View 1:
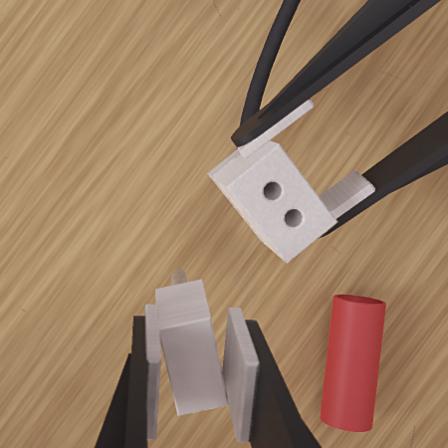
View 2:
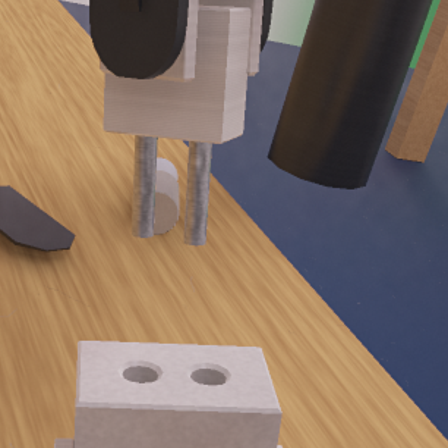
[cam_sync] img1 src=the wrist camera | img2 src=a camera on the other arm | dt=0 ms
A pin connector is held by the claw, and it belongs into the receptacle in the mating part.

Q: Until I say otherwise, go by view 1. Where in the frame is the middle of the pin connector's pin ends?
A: (182, 292)
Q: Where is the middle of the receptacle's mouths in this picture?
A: (283, 205)
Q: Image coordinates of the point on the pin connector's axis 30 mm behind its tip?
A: (193, 363)
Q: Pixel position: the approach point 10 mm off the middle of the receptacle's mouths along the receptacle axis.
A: (298, 213)
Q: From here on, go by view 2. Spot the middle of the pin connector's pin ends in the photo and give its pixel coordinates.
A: (168, 238)
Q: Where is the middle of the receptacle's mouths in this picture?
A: (174, 372)
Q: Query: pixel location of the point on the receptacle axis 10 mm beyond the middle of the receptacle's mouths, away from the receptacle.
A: (181, 295)
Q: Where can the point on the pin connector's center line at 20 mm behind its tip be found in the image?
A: (175, 95)
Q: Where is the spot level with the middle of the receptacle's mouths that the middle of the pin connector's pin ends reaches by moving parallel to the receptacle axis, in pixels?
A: (165, 269)
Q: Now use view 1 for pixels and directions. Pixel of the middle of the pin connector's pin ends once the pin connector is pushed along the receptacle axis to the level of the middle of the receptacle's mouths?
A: (179, 285)
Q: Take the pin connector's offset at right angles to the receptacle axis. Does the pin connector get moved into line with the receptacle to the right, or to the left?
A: right
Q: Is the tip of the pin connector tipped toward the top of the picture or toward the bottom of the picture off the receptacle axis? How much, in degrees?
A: Up, 5°
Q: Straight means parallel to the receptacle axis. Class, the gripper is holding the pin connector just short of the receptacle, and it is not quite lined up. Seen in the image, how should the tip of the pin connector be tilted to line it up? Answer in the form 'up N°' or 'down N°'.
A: down 5°
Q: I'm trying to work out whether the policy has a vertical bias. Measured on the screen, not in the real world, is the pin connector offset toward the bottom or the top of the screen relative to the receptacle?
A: Bottom
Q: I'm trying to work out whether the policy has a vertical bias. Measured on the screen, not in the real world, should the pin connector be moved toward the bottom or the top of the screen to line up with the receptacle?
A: Top
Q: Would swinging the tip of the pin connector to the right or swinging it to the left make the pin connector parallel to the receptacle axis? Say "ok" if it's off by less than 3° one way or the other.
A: Left
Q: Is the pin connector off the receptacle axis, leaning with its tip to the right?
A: Yes
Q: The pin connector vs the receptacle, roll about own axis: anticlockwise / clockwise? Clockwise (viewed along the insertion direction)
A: Clockwise
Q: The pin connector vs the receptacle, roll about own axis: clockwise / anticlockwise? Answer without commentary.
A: Clockwise
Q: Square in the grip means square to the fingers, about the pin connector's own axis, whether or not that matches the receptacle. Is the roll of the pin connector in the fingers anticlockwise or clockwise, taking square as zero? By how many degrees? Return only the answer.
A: Anticlockwise, 15°
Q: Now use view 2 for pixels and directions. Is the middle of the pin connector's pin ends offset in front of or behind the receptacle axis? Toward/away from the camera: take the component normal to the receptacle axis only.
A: Behind
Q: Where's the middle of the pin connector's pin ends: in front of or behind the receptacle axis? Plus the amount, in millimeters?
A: Behind, 29 mm
